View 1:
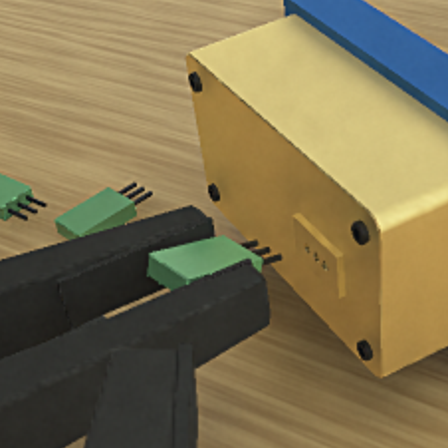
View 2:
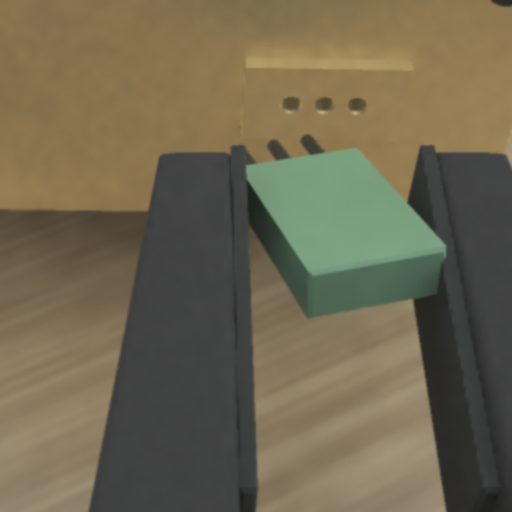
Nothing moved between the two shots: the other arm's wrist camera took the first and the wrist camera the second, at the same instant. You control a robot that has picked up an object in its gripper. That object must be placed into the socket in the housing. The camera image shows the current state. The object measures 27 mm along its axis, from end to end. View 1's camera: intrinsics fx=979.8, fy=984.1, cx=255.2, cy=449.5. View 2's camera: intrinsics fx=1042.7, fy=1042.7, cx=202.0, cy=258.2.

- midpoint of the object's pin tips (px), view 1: [268, 250]
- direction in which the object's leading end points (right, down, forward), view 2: [-0.25, -0.50, 0.83]
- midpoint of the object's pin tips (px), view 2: [273, 145]
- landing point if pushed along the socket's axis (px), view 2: [270, 93]
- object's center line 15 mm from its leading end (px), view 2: [326, 216]
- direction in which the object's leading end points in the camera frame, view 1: [0.72, -0.32, 0.62]
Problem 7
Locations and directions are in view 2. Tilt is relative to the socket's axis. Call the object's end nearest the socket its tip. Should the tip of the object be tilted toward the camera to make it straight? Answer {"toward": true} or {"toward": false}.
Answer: {"toward": true}
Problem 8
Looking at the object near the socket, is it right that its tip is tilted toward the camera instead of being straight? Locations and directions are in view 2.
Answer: No
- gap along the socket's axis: 7.6 mm
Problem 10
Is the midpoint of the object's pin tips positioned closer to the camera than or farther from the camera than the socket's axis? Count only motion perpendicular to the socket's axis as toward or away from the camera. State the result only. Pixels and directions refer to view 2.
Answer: closer
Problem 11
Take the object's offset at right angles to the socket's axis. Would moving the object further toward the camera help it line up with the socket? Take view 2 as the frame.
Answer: No
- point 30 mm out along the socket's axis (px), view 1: [182, 314]
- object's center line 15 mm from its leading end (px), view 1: [213, 264]
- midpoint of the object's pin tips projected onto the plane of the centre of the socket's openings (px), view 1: [300, 236]
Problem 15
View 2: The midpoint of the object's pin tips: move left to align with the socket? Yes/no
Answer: no
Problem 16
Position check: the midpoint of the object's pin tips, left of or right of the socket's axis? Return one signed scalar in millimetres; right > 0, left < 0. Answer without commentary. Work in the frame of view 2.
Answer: -5.5
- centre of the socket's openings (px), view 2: [324, 105]
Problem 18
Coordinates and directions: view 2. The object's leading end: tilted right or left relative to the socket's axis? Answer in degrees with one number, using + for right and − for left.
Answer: -17
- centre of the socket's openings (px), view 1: [315, 256]
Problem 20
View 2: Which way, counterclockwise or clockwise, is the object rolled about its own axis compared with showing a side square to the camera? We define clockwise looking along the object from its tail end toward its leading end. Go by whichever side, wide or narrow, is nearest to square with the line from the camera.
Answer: clockwise
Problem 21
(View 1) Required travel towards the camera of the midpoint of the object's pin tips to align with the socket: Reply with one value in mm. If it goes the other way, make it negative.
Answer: +3.4
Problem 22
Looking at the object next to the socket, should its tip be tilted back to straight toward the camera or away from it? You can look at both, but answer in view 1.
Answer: Its tip should be tilted back toward the camera.
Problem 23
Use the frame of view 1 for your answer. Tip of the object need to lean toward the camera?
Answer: Yes
